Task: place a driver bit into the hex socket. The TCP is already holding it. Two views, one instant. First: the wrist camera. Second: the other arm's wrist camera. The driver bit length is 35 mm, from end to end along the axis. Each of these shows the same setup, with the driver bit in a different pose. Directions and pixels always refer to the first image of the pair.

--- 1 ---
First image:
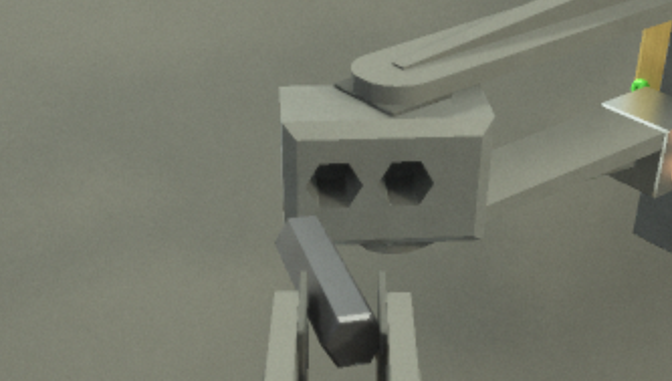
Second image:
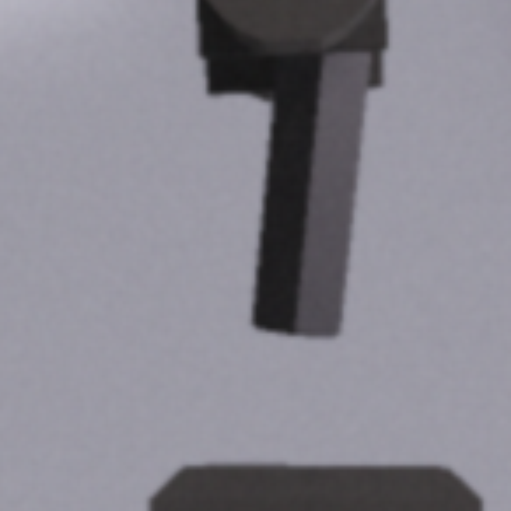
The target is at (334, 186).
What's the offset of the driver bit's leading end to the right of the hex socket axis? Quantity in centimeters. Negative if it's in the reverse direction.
-0.65

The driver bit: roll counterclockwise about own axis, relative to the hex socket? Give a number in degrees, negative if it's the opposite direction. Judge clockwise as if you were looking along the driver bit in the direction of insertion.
0.1

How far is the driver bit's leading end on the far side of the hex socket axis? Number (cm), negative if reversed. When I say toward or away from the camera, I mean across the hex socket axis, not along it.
0.24
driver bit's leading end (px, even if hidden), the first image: (301, 238)
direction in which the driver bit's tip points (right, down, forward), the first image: [-0.25, -0.48, 0.84]

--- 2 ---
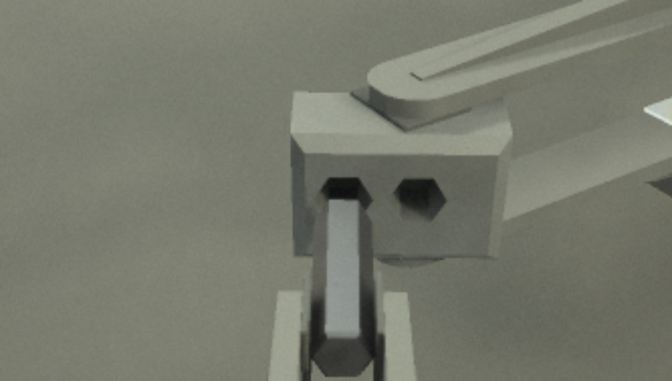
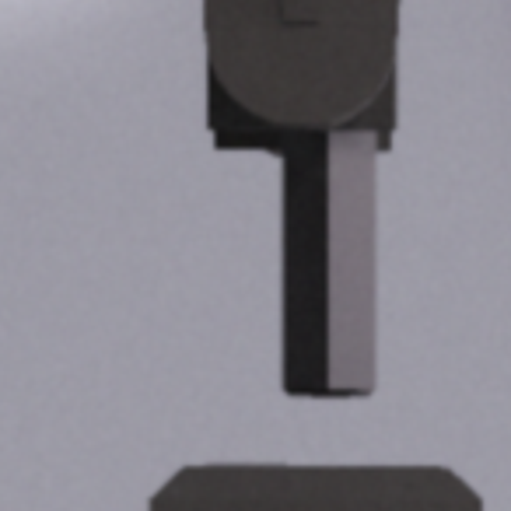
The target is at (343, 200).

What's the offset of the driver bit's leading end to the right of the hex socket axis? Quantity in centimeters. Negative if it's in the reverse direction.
0.00

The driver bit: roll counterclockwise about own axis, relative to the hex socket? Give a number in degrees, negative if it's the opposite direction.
0.0

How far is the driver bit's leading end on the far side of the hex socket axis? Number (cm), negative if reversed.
0.00
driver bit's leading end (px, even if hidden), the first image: (343, 219)
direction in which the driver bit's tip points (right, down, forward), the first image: [-0.01, -0.62, 0.78]
